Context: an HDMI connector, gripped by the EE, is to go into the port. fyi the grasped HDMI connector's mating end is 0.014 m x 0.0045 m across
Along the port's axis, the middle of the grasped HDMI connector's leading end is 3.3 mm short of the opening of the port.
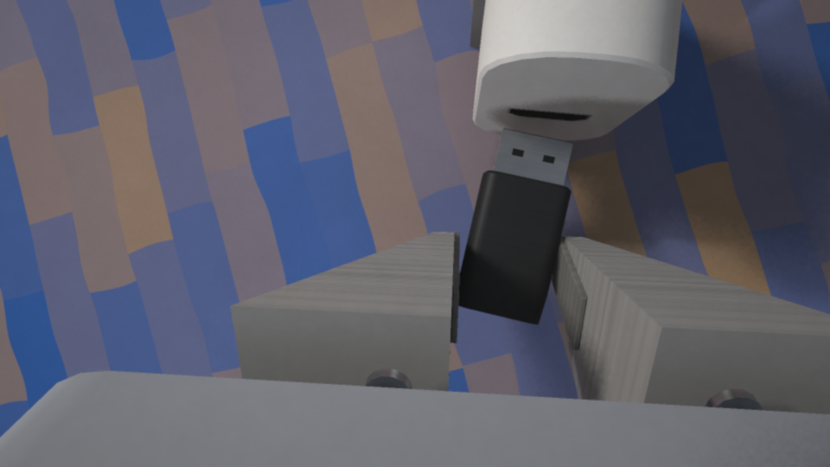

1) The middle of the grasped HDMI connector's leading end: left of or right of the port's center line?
Left
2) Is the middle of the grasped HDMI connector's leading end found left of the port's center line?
Yes
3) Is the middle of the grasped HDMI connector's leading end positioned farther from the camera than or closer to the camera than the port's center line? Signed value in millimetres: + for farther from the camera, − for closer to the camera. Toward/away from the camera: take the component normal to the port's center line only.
+5
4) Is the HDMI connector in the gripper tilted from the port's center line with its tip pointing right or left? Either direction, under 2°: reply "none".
Right
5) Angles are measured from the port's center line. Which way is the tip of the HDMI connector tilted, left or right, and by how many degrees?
Right, 7 degrees
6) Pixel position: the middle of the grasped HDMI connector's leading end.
(536, 137)
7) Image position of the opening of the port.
(547, 115)
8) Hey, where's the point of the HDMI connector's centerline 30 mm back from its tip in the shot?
(503, 282)
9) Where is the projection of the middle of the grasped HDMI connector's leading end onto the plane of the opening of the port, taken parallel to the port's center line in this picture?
(538, 120)
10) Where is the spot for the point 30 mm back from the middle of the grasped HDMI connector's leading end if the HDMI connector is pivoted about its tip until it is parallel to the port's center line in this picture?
(520, 285)
